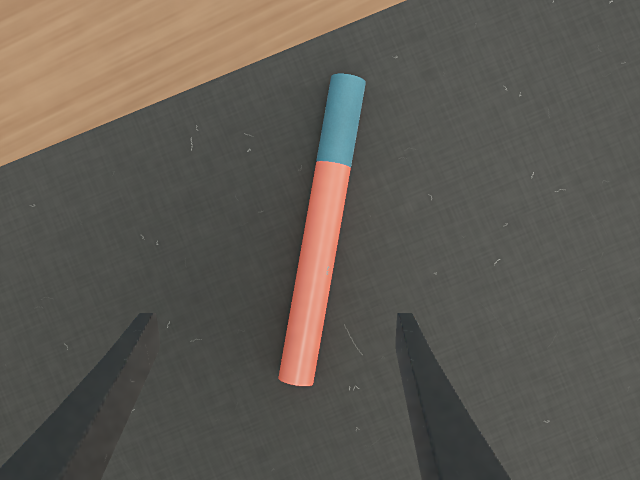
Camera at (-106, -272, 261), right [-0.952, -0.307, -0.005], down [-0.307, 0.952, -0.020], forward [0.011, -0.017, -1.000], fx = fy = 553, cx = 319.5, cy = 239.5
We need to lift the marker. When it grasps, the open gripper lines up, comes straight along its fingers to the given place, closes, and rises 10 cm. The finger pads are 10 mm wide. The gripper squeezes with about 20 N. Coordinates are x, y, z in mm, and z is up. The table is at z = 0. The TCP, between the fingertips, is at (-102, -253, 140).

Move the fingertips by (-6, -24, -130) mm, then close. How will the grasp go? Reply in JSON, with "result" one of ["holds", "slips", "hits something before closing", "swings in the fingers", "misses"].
{"result": "holds"}

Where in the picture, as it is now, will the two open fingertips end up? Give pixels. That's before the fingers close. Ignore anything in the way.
(271, 243) and (386, 243)

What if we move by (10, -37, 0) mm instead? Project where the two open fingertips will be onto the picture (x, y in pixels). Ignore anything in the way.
(167, 151) and (404, 151)

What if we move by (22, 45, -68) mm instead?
(117, 405) and (269, 405)

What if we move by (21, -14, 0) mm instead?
(85, 239) and (323, 239)

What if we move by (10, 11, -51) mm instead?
(167, 330) and (334, 330)
